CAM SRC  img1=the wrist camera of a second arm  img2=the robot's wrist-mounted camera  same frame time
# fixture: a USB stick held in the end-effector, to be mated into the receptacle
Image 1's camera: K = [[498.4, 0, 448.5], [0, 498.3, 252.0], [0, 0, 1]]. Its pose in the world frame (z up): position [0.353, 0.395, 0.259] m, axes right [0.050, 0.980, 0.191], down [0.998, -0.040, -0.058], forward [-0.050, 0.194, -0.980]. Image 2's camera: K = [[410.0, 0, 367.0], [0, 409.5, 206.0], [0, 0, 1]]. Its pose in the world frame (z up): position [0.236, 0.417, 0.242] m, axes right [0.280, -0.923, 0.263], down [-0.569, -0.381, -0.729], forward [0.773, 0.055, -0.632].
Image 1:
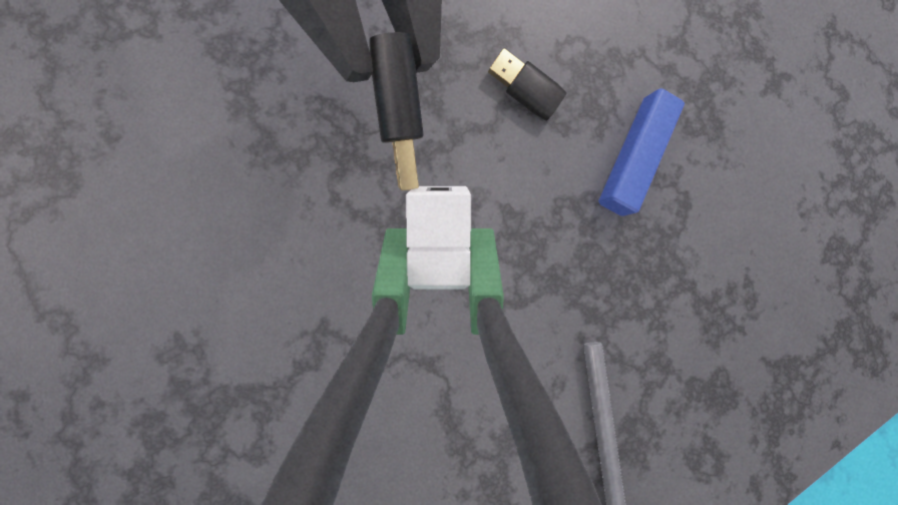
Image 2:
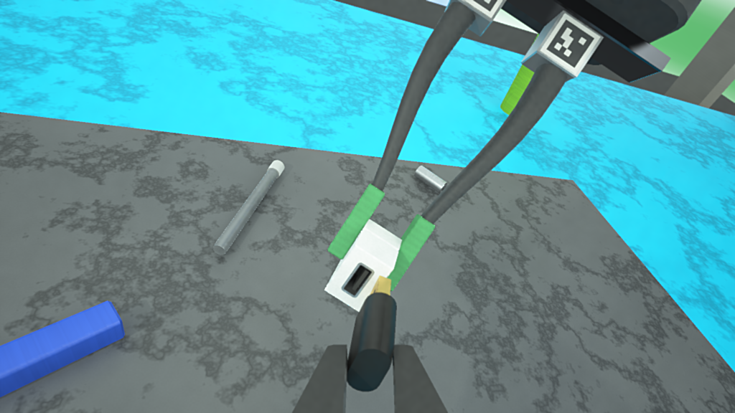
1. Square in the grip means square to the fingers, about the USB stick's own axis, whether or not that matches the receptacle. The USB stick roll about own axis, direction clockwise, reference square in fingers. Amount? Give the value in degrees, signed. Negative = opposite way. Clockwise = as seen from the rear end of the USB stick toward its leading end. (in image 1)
22
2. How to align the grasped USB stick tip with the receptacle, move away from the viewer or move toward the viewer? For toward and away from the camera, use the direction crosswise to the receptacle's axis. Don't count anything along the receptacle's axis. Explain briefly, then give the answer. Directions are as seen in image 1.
Image 1: leading end at (408, 188), receptacle at (439, 189)
Image 2: leading end at (378, 290), receptacle at (357, 280)
Let g be the gap along the axis, d the offset away from image 1's camera, and s the offset to the right in image 1
s ≈ -8.0 mm
In image 1 it looks 0.3 mm out along the axis: 1.0 g + 0.08 d = 0.3
In image 2 it looks 0.1 mm out along the axis: 0.57 g + 0.82 d - 0.11 s = 0.1
Solving: g = 0.4 mm, d = -1.2 mm
Answer: Away
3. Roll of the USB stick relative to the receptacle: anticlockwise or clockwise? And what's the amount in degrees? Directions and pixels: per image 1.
9° anticlockwise
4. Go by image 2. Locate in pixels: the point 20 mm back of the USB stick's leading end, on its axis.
(373, 330)
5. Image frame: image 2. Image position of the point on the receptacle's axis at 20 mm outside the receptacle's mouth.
(342, 315)
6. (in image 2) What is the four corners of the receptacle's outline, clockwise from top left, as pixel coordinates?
(360, 264), (372, 271), (354, 296), (343, 288)
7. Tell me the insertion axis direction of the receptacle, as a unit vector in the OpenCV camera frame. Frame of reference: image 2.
[0.20, -0.36, 0.91]
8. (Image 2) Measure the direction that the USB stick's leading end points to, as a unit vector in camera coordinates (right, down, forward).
[0.11, -0.42, 0.90]
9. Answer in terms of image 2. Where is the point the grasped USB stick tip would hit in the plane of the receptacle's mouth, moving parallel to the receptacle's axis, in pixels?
(379, 289)
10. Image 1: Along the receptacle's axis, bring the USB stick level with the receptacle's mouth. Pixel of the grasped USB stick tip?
(408, 189)
